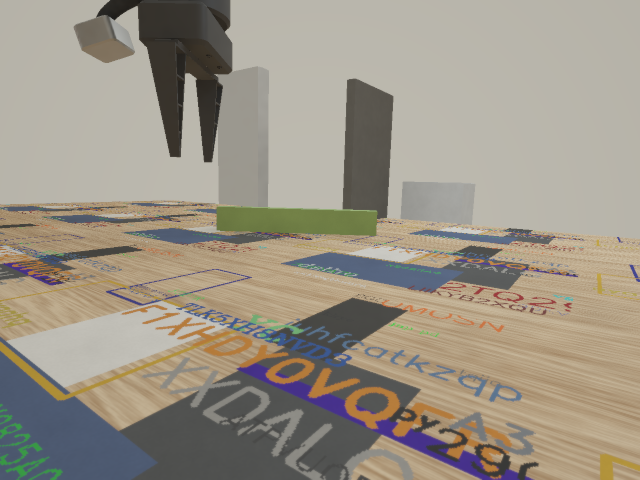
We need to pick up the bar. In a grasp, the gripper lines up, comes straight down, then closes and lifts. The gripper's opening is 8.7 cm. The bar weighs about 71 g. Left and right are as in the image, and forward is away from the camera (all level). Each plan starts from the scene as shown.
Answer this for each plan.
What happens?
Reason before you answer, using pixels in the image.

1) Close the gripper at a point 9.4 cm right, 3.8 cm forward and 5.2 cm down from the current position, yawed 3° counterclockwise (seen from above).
Open fingertips: [292, 209] and [288, 215]
Their height above the table: 2.2 cm
Way in: clear.
The fingers overlap it by 0.4 cm from their tips.
Width at the pads: 1.7 cm
Once gripped, the pads press on it head-on.
Weight: about 71 g
Center of mass: [296, 220], 0.7 cm horizontally from the middle of where it's gripped
The pads can hold that.
Answer: It's held firmly, and lifts cleanly.

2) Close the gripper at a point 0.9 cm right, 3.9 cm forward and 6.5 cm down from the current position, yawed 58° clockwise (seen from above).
Open fingertips: [173, 222] and [251, 220]
Their height above the table: 1.0 cm
Way in: clear.
The fingers overlap it by 1.7 cm from their tips.
They meet a corner or a slope.
That's too steep for friction to hold.
Answer: It slips out as the fingers close.

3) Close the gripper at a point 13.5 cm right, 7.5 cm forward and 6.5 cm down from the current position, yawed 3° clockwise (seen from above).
Open fingertips: [324, 224] and [329, 217]
Their height above the table: 1.0 cm
Way in: a finger hits the bar at [328, 210].
Answer: A finger hits the bar on the way in.
